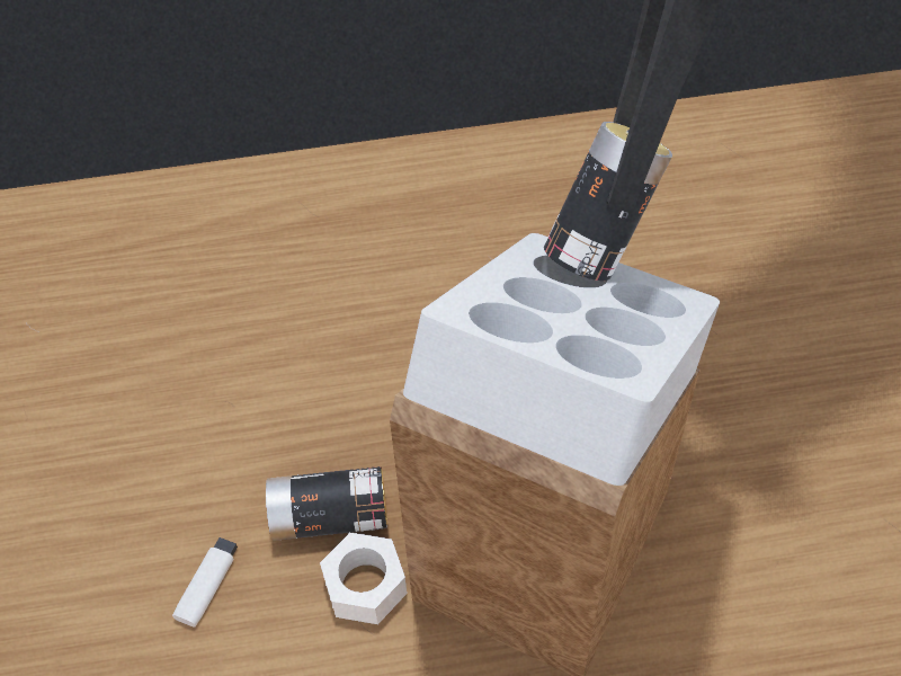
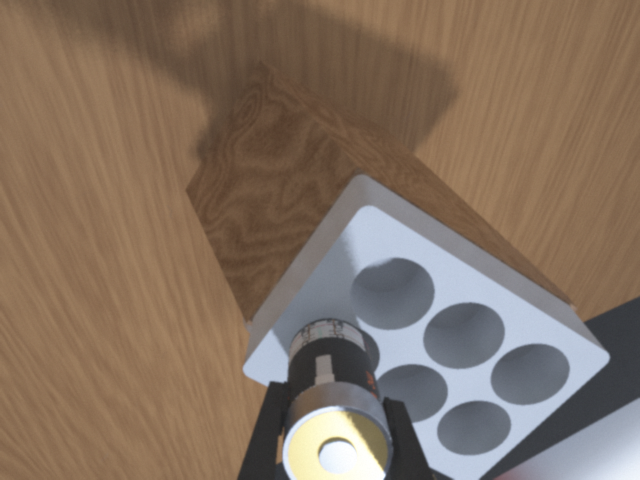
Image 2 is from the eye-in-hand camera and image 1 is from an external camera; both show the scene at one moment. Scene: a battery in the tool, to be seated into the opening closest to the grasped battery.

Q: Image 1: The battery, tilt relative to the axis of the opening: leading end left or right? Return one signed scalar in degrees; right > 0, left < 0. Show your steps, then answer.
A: Leading end at [577, 262]
20 mm back along its center line: [596, 223]
If it were straight, that would be at [588, 220]
The difference has a component of 7.7 px right
At about 2.29 px/mm, that's 7.7 / 2.29 = 3.4 mm
Its tail end leans asin(3.4 / 20) = 10° that way, so its leading end points left
Final answer: -10

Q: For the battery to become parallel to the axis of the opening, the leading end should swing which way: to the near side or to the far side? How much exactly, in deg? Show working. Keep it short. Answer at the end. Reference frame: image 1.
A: Leading end at [577, 262]
20 mm back along its center line: [596, 223]
If it were straight, that would be at [588, 220]
The difference has a component of 0.5 px to the far side
At about 0.71 px/mm, that's 0.5 / 0.71 = 0.7 mm
Its tail end leans asin(0.7 / 20) = 2° that way, so its leading end points to the near side
Final answer: 2° to the far side

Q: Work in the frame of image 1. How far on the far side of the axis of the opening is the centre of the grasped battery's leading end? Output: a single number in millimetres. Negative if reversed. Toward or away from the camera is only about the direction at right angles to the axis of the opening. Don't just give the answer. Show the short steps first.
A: Image 1: leading end at [577, 262], opening at [570, 271]
Image 2: leading end at [328, 354], opening at [340, 357]
Let g be the gap along the axis, d the offset away from image 1's camera, and s the offset to the right in image 1
s ≈ 1.9 mm
In image 1 it looks 4.6 mm out along the axis: 0.94 g + 0.35 d = 4.6
In image 2 it looks -4.6 mm across the axis (right is positive): -0.91 d + 0.41 s = -4.6
Solving: g = 2.7 mm, d = 5.9 mm
Final answer: 5.9

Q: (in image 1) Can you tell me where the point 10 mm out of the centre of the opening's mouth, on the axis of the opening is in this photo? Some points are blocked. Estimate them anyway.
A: [575, 250]

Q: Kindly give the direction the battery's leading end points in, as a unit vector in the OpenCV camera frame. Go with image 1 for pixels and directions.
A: [-0.38, 0.83, 0.40]

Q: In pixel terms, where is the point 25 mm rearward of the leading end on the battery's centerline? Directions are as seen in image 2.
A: [331, 388]

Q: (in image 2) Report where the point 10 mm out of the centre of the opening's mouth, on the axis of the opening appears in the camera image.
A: [341, 373]

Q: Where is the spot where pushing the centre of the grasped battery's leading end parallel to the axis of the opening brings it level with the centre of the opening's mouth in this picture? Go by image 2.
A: [328, 350]

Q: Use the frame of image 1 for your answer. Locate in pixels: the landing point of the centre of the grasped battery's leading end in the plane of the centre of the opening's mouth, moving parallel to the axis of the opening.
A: [575, 267]

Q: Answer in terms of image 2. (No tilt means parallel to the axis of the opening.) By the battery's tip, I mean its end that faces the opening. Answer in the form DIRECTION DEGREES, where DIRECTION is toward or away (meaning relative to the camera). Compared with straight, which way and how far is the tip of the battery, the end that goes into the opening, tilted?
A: away 10

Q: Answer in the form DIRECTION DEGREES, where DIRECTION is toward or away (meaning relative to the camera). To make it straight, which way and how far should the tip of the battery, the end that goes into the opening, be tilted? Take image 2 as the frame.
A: toward 10

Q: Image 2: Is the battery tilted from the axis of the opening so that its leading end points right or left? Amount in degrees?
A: 2° left

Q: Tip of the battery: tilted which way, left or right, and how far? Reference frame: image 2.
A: 2° to the left

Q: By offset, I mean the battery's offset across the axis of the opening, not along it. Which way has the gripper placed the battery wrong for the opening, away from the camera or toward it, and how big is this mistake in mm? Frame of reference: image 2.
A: Toward the camera, 4.0 mm.

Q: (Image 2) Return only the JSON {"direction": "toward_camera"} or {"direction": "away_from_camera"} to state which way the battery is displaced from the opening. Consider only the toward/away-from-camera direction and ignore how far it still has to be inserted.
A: {"direction": "toward_camera"}
